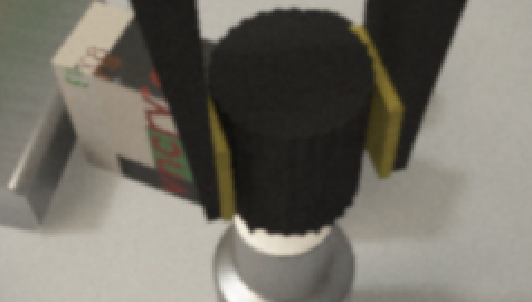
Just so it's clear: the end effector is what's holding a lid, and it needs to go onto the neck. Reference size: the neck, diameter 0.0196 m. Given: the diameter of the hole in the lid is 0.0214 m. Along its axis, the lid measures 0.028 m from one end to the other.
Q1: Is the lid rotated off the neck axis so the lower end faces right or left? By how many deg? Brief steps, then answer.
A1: Lower end at [289, 176]
20 mm back along its center line: [290, 104]
If it were straight, that would be at [290, 104]
The difference has a component of 0.5 px right
At about 6.42 px/mm, that's 0.5 / 6.42 = 0.1 mm
Its tail end leans asin(0.1 / 20) = 0° that way
=> 0 degrees
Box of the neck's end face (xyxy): [232, 168, 336, 257]
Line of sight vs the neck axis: 31 degrees
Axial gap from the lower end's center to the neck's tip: 11.4 mm
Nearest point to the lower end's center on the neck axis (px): [284, 177]
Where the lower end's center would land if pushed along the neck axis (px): [288, 210]
